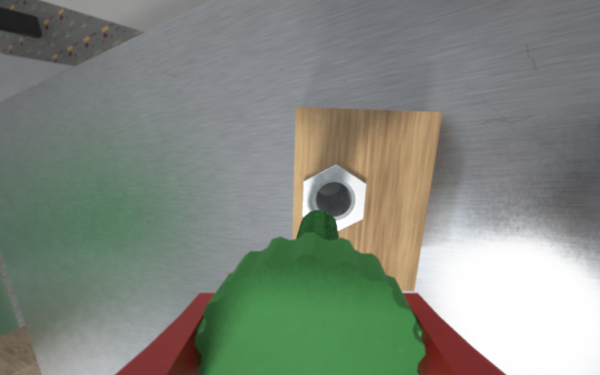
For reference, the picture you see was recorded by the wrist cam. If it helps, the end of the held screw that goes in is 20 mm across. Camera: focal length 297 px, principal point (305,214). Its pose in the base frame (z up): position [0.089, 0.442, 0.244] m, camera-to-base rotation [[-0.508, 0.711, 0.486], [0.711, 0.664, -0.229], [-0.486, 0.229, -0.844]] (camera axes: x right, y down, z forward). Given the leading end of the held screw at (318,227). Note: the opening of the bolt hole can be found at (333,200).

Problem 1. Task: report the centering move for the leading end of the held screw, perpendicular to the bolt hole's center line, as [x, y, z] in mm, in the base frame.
[-13.3, 0.4, -4.0]

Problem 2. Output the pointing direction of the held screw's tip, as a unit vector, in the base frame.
[0.26, -0.34, -0.91]

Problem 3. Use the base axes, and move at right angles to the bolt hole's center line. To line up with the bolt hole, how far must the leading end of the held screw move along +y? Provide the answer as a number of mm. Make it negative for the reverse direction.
+0.4

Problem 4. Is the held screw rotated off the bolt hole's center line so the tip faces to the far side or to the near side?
Far side

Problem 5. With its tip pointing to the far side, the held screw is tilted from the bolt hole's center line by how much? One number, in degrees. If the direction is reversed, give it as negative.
+2

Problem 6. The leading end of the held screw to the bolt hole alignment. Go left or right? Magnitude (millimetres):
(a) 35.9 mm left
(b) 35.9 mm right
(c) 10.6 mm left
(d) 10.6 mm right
d

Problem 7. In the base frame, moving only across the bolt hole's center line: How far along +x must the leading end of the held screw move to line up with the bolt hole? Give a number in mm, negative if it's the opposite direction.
-13.3

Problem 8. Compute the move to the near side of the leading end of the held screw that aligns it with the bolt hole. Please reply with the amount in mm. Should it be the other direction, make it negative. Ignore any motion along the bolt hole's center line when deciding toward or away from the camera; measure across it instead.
+9.0
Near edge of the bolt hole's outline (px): (331,182)
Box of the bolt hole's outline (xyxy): [315, 182, 352, 217]
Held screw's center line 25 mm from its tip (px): (317,243)
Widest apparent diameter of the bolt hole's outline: 36 px
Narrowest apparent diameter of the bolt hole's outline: 35 px
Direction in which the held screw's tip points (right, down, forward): [0.07, -0.24, 0.97]

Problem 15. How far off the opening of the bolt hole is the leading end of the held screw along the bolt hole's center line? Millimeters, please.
Can't tell exactly from nearly end-on: probably 13 to 32 mm. A look from the side would help.
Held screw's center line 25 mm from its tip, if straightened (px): (319,245)
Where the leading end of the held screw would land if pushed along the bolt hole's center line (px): (318,218)
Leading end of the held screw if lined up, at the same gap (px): (336,207)
